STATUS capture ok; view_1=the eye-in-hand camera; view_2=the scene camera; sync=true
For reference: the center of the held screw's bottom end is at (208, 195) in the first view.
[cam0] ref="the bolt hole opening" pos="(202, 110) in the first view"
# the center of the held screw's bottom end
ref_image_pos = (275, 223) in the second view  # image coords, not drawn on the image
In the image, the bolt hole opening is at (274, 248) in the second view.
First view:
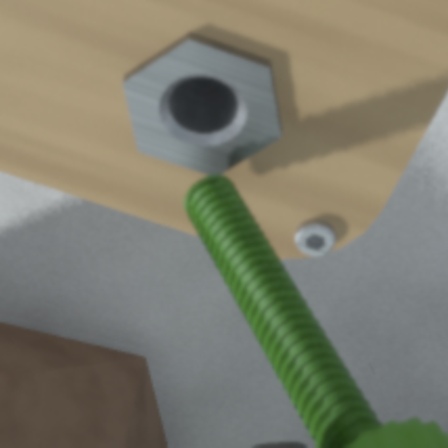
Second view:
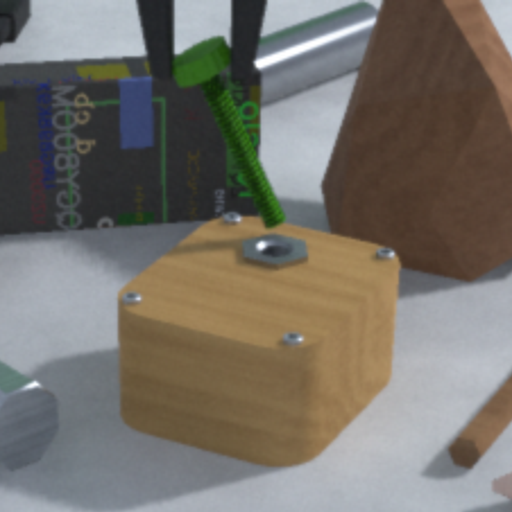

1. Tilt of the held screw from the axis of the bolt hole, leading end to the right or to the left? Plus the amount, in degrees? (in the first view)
26° left
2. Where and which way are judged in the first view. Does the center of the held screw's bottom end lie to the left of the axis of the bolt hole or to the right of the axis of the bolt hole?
Right
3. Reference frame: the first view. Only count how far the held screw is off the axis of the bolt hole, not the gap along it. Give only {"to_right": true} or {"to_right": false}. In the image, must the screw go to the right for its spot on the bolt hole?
{"to_right": false}
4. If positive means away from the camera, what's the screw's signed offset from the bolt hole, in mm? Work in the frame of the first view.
+9.2 mm
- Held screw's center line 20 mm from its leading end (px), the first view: (283, 323)
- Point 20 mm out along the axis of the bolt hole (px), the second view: (277, 167)
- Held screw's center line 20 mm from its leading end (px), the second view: (241, 148)
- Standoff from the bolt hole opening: 2.3 mm
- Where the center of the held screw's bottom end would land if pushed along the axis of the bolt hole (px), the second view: (275, 232)
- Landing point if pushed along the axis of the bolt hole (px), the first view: (210, 181)
